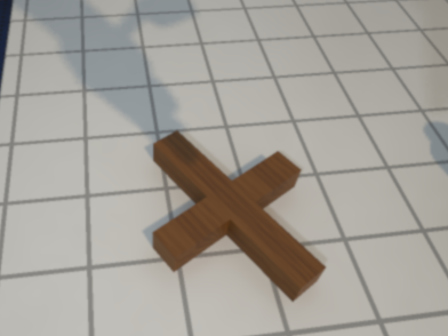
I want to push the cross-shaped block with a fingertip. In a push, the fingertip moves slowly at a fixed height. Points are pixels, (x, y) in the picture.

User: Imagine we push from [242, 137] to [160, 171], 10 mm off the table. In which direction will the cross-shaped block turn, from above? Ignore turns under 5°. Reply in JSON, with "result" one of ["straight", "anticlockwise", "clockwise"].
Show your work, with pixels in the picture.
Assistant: In the picture, it goes mostly left.
The center of mass is at [229, 207].
The push's line passes above the center of mass.
Pushing left, above the center of mass, turns it counterclockwise.
Answer: {"result": "anticlockwise"}
